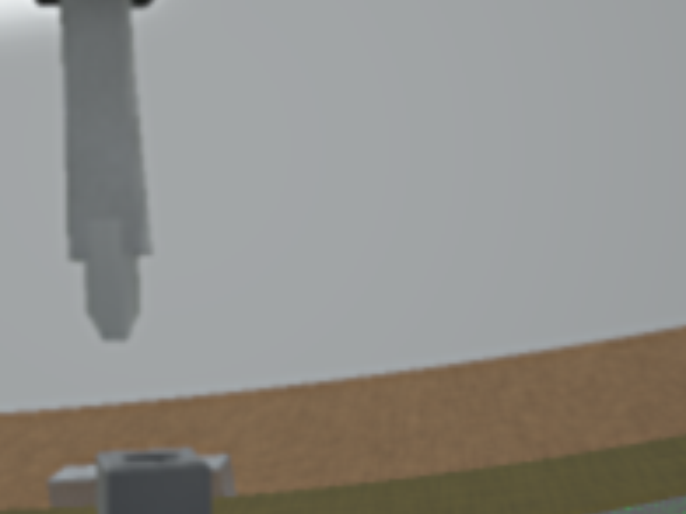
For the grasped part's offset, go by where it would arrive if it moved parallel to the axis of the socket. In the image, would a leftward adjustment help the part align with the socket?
No
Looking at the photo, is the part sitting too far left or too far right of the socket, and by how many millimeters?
Too far left, 2.8 mm
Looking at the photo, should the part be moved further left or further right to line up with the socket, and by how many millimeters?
Further right, 2.8 mm
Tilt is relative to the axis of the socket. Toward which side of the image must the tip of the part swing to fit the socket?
Left
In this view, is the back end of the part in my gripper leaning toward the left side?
Yes
